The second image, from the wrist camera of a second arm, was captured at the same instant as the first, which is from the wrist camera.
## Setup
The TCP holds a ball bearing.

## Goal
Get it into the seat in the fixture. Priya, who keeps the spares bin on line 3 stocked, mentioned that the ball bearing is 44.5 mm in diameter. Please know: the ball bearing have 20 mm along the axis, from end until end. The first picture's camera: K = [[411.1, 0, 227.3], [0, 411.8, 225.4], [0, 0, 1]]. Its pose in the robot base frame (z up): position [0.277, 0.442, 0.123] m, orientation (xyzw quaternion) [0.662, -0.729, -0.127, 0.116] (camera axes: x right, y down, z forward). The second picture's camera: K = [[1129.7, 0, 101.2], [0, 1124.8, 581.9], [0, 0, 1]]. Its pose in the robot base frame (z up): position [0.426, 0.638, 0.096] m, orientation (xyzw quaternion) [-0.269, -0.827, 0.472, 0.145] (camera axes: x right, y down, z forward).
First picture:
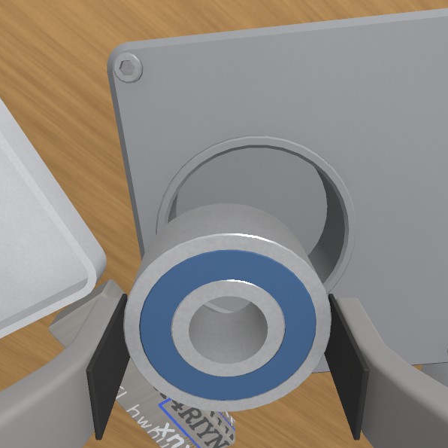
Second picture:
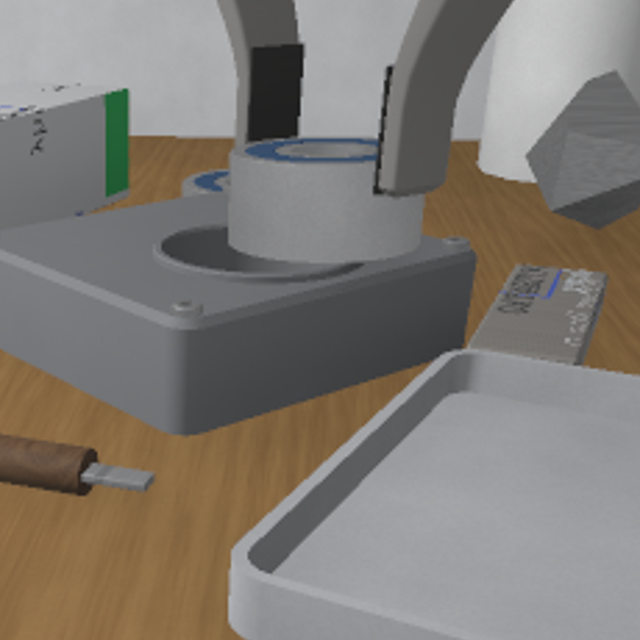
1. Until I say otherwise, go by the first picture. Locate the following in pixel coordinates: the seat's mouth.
(255, 238)
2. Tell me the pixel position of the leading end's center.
(225, 285)
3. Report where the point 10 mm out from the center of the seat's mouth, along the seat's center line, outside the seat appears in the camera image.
(258, 254)
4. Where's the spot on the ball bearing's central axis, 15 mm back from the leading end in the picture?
(227, 317)
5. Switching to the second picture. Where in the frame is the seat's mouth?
(259, 245)
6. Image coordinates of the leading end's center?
(322, 240)
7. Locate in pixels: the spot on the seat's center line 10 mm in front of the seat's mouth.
(261, 202)
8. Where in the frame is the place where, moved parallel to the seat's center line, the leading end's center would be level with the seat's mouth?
(322, 245)
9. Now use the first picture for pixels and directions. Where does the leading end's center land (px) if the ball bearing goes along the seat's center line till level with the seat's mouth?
(225, 283)
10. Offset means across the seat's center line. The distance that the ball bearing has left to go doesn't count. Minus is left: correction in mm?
8.7 mm
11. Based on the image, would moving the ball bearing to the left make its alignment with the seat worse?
Yes
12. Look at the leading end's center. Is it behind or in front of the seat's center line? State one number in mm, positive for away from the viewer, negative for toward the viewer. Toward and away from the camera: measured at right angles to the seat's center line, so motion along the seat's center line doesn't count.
+12.1
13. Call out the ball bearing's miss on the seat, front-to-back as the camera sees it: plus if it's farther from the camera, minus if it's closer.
+12.1 mm
